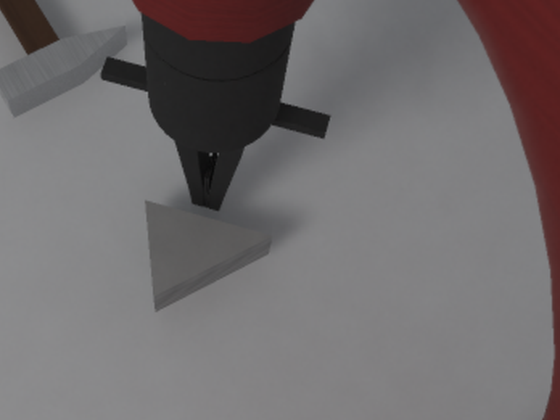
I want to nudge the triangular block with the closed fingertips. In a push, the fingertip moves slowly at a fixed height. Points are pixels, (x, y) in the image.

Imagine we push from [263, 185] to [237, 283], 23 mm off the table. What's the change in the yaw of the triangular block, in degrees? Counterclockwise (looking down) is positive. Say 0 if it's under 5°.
-50
